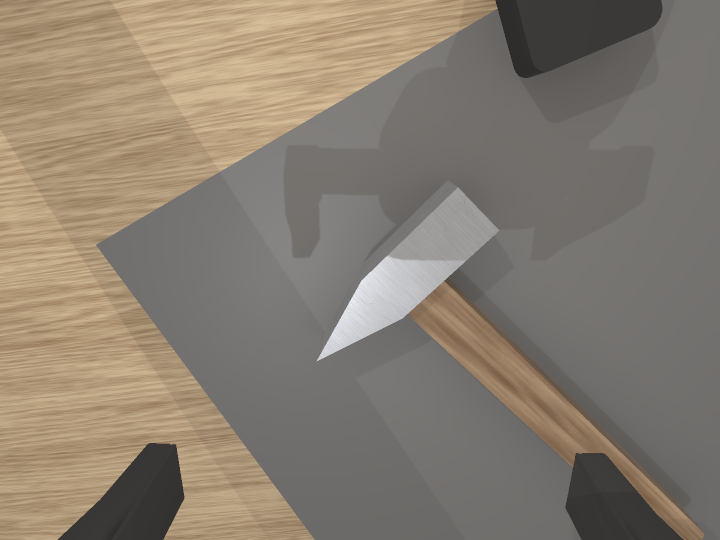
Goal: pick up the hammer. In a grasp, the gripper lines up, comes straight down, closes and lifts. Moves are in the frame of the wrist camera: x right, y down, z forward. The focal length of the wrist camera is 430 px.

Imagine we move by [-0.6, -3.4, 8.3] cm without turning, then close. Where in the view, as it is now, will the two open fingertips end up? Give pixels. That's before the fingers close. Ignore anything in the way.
[241, 319] and [470, 322]

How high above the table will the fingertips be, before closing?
3.1 cm

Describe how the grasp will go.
The fingers miss it, and close on air.
